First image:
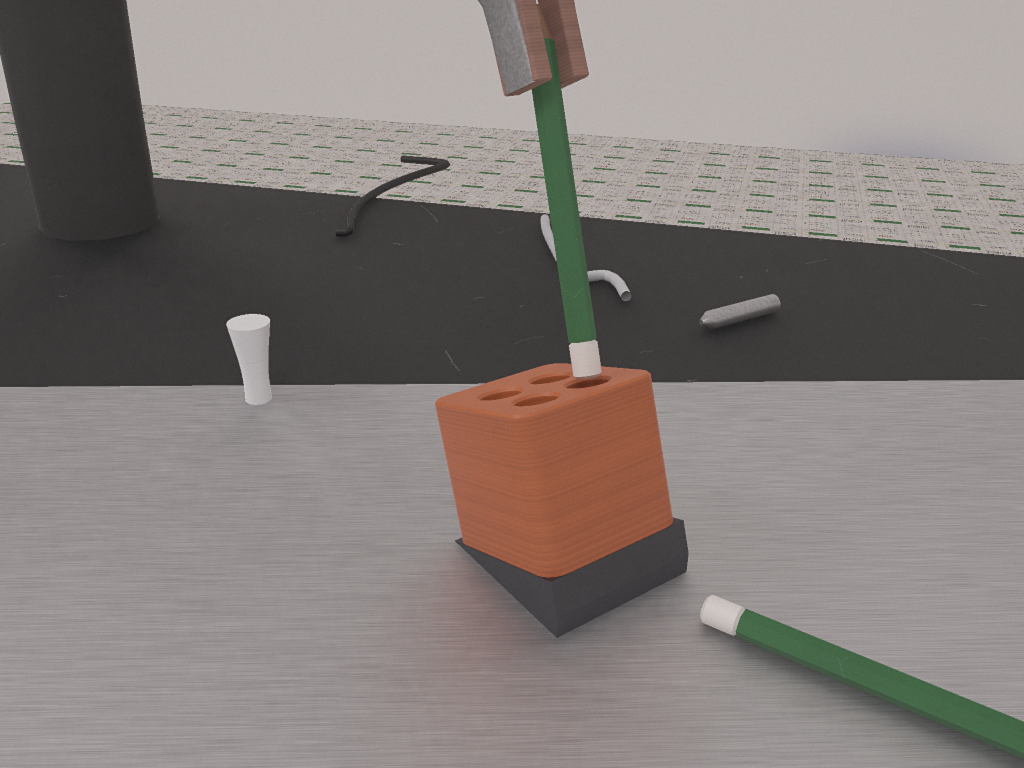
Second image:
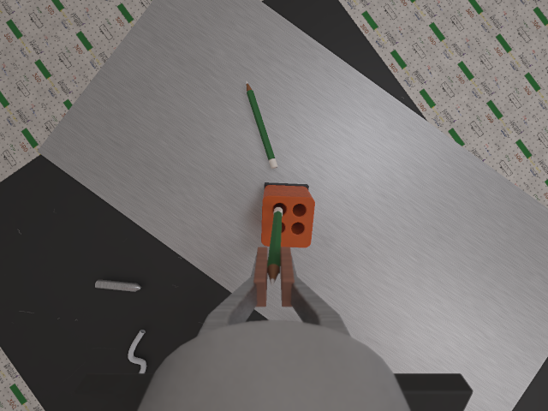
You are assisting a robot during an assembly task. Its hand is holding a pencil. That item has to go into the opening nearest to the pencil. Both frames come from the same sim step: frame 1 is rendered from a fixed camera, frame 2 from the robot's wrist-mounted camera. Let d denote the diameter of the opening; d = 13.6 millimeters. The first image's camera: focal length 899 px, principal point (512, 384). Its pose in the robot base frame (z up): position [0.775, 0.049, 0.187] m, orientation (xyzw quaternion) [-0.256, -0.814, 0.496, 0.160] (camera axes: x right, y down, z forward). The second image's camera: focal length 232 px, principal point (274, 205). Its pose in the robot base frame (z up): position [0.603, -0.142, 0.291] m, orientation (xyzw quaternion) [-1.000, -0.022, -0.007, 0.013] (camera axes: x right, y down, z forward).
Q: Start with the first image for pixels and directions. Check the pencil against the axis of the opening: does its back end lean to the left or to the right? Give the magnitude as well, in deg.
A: 1° right
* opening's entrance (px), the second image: (279, 209)
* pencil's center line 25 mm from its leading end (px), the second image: (277, 220)
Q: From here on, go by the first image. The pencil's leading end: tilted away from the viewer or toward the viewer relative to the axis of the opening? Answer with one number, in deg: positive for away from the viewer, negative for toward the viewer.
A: -2
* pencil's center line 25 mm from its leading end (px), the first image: (576, 297)
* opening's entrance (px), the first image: (587, 381)
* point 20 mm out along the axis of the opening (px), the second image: (280, 216)
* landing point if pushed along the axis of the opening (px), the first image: (588, 380)
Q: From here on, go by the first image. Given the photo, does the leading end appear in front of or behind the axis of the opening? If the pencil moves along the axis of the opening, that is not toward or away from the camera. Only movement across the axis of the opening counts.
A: behind
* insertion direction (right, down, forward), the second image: [0.00, -0.30, 0.95]
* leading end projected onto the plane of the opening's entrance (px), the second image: (278, 210)
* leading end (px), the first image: (587, 376)
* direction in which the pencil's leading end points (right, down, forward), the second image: [0.05, -0.32, 0.95]
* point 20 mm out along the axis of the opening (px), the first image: (576, 318)
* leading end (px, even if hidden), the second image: (278, 210)
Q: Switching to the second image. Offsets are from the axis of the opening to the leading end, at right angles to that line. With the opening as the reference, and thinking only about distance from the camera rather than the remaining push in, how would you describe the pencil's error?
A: Further from the camera than the target
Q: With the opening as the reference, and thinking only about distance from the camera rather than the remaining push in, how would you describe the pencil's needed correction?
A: Closer to the camera
